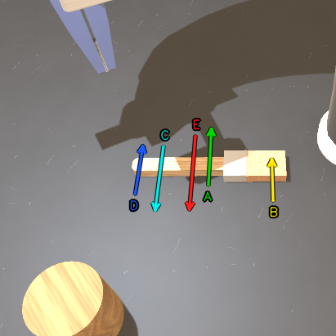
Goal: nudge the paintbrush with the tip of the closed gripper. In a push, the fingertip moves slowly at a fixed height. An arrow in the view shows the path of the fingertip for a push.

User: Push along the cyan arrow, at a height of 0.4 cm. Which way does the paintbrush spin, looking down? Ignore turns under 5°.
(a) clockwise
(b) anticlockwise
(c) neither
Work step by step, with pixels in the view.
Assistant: The push goes from [163, 146] to [155, 210].
In the view, it goes mostly down.
The center of mass is at [220, 166].
The push's line passes left of the center of mass.
Pushing down, left of the center of mass, turns it counterclockwise.
Answer: b
